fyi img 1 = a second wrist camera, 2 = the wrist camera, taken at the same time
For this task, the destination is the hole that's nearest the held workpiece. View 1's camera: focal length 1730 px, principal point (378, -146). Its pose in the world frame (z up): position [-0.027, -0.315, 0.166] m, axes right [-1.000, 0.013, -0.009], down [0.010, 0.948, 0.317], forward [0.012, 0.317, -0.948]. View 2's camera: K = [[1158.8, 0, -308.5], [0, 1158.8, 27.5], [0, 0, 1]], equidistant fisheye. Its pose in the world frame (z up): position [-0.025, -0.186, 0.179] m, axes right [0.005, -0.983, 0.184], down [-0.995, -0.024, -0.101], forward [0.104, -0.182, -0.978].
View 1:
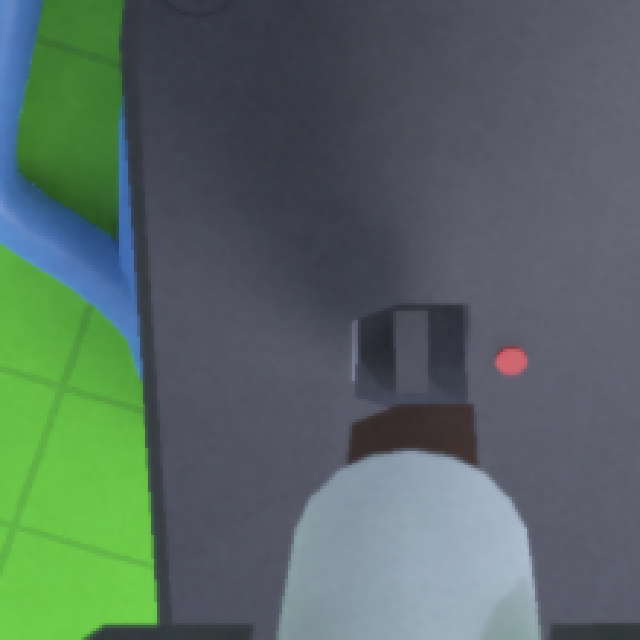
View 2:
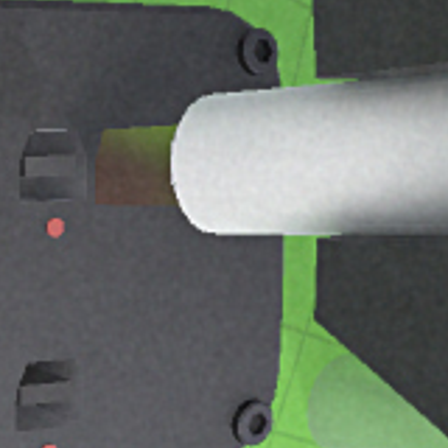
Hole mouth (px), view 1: (411, 358)
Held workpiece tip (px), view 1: (413, 467)
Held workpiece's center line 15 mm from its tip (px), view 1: (410, 593)
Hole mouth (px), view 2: (54, 166)
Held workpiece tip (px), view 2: (121, 166)
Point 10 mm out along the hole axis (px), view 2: (100, 166)
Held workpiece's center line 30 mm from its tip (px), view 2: (376, 157)
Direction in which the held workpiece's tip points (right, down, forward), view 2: [-0.42, 0.11, 0.90]
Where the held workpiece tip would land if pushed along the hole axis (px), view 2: (62, 165)
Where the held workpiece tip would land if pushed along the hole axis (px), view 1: (411, 345)
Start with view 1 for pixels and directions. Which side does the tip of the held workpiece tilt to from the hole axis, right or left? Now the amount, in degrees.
Right, 1°
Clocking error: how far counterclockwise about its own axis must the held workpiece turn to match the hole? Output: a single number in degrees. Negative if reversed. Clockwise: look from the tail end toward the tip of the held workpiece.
0
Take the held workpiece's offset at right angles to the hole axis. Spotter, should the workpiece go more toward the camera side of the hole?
No
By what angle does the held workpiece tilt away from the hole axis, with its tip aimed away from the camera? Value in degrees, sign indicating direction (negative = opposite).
+14
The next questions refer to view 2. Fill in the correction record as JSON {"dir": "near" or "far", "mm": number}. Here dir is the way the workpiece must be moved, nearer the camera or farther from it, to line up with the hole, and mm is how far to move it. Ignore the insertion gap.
{"dir": "near", "mm": 1}
